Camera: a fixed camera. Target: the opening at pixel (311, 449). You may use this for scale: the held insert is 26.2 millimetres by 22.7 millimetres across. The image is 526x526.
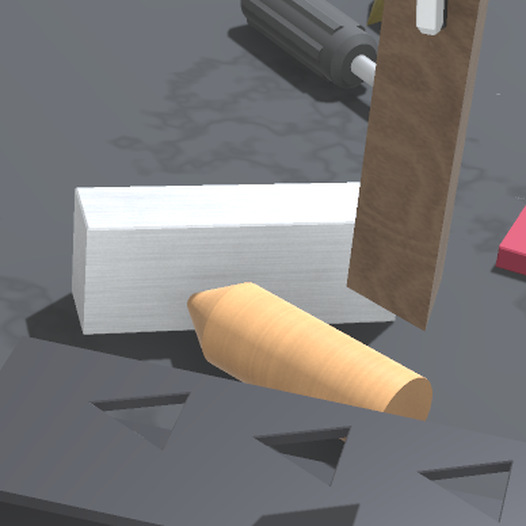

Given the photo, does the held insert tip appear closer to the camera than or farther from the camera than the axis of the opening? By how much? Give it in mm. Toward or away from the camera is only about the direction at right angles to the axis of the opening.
3 mm closer
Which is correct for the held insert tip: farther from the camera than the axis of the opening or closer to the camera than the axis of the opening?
closer
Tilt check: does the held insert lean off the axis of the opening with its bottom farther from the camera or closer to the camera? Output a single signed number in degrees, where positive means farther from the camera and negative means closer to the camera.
0
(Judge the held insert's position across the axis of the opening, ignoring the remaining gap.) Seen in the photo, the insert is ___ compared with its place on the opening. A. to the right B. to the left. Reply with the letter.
A
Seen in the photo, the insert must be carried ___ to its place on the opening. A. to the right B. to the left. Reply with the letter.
B
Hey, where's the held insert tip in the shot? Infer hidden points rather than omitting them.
[404, 298]
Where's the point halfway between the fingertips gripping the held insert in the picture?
[453, 11]
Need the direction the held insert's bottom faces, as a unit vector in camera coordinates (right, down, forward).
[-0.15, 0.79, 0.59]
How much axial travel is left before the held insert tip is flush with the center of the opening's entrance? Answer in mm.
54 mm
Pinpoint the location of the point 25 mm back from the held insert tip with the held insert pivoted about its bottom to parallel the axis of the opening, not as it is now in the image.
[417, 213]
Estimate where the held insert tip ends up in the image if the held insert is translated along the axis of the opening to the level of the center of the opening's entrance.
[378, 465]
